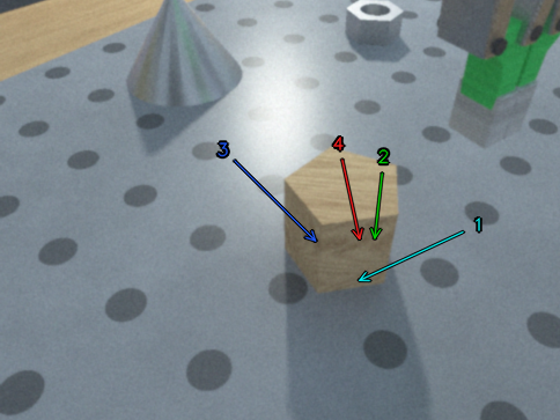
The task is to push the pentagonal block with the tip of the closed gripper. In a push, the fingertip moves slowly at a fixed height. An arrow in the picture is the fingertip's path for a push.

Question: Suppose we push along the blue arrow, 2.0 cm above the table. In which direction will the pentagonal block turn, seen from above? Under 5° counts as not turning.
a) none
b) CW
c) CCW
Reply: c
